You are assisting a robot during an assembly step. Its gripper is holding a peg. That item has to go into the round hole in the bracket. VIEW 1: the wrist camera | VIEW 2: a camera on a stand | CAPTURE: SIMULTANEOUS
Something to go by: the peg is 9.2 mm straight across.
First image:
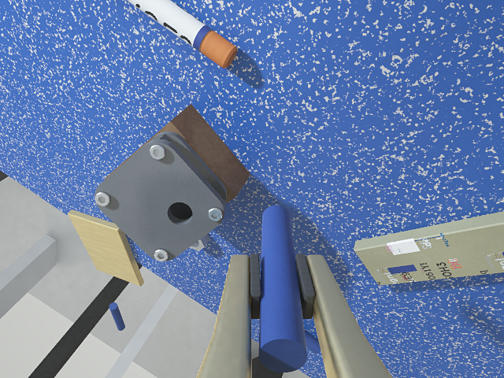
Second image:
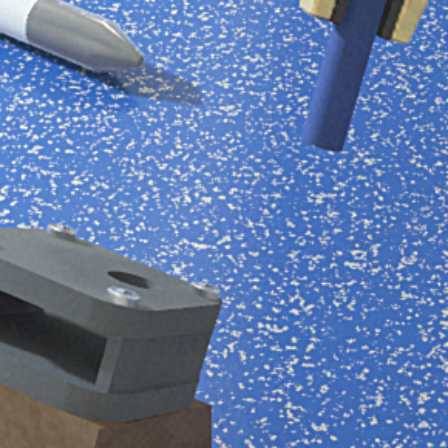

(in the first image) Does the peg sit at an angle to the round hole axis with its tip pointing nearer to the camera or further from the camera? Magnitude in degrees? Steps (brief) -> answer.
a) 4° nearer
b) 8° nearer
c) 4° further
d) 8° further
If it were straight, the peg would be seen about 26° from end-on
It's seen about 30° from end-on
Its tail end leans 30 - 26 = 4° further from the camera, so its tip points nearer to the camera
Final answer: a
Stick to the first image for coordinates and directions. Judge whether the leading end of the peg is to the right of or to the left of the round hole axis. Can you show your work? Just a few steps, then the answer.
Tip at (276, 217), round hole at (180, 213)
Gap along the axis ≈ 34.2 mm
Pushed straight in, it lands at (269, 182)
Its miss has a component of 83.3 px to the right
Scale that way ≈ 2.29 px/mm
Offset = 83.3 / 2.29 = 36.4 mm
Final answer: Right
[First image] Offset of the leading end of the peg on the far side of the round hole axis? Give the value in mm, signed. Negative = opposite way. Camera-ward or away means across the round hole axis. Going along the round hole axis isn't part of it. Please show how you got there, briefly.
The first image: tip at (276, 217), round hole at (180, 213)
The second image: tip at (321, 144), round hole at (134, 280)
Let g be the gap along the axis, d the offset away from the first image's camera, and s the offset to the right in the first image
s ≈ 36.4 mm
In the first image it looks -10.8 mm out along the axis: 0.46 g + 0.86 d - 0.23 s = -10.8
In the second image it looks 39.2 mm out along the axis: 0.98 g - 0.19 d + 0.04 s = 39.2
Solving: g = 34.4 mm, d = -21.2 mm
Final answer: -21.2
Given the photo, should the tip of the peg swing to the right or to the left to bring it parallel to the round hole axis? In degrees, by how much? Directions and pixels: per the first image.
Left, 3°
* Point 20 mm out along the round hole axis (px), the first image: (170, 235)
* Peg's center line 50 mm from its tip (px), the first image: (282, 341)
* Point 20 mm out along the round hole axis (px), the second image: (160, 185)
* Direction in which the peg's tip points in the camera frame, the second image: [-0.27, 0.90, 0.35]
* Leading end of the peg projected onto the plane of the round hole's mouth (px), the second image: (275, 294)
